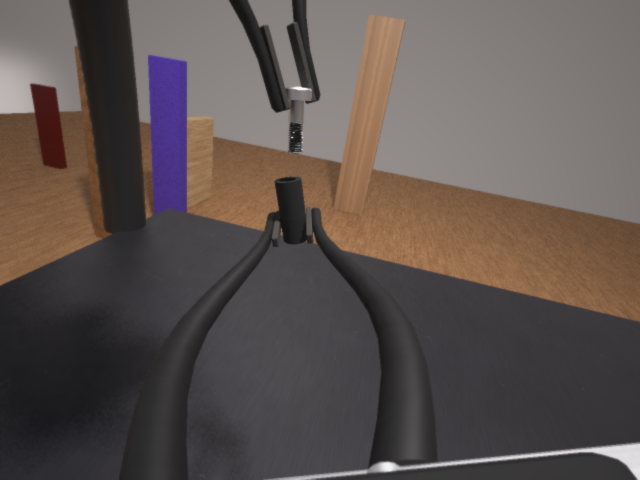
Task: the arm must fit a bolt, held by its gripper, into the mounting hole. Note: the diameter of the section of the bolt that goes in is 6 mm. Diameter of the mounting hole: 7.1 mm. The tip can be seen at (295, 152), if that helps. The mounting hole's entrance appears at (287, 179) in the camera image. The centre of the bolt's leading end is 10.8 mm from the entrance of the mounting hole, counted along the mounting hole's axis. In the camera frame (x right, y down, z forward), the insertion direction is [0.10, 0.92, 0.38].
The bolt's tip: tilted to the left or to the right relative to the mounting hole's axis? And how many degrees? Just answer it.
Left, 9°
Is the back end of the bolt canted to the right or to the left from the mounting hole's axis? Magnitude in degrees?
Right, 9°
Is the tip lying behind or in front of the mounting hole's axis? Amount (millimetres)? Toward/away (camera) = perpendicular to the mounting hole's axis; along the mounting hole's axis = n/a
In front, 2.0 mm
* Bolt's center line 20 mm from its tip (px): (296, 98)
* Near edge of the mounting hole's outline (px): (288, 181)
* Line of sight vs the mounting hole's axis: 78°
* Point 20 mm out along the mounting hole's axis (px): (280, 129)
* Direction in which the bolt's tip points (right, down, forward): [-0.05, 0.93, 0.37]
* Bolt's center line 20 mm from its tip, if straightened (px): (288, 98)
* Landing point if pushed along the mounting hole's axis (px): (298, 179)
